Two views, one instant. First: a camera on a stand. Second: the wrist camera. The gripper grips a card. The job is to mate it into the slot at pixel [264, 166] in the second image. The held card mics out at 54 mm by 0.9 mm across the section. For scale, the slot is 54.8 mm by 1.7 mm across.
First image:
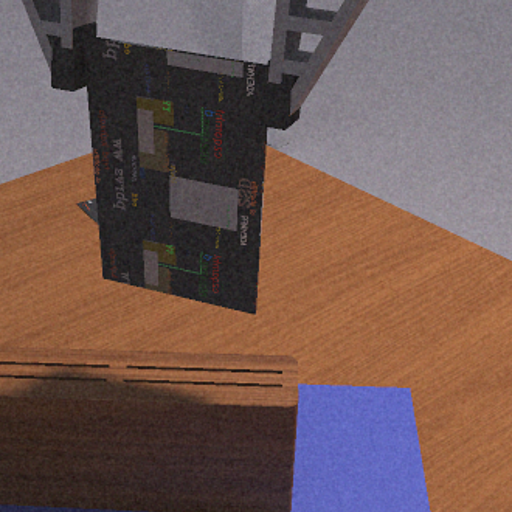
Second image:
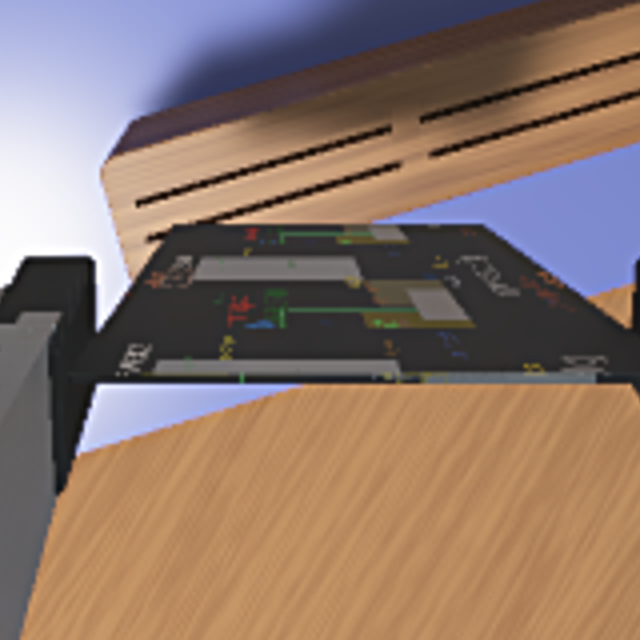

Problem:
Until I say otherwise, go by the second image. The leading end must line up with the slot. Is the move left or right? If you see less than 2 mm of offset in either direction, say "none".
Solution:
left

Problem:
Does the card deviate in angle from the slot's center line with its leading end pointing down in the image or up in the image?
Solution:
down

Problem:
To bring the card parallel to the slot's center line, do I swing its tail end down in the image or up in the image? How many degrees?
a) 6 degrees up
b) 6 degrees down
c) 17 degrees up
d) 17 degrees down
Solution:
b

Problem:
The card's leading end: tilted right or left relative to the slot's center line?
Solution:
right

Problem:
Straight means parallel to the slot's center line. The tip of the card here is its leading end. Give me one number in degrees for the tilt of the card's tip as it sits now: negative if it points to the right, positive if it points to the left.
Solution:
-3°

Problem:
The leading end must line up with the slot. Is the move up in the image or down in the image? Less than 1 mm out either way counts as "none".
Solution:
up

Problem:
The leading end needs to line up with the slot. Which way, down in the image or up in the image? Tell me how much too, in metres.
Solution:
up, 0.0046 m

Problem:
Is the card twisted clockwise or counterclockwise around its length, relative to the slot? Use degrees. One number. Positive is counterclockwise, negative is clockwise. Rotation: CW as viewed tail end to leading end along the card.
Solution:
-16

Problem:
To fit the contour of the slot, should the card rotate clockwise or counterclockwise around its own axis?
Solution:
counterclockwise
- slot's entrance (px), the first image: [202, 383]
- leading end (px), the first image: [177, 295]
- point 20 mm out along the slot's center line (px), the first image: [201, 336]
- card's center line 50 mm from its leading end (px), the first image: [176, 165]
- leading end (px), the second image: [328, 226]
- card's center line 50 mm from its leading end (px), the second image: [349, 289]
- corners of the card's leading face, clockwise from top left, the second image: [181, 223], [475, 223], [475, 229], [181, 229]
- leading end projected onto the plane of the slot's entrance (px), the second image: [312, 187]
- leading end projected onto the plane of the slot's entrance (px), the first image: [180, 369]

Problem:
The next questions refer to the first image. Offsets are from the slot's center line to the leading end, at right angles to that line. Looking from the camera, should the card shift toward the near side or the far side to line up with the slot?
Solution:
Near side

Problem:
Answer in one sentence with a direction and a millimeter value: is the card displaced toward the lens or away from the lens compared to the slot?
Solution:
It is displaced 7.8 mm away from the lens.

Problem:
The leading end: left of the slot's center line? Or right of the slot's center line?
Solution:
left
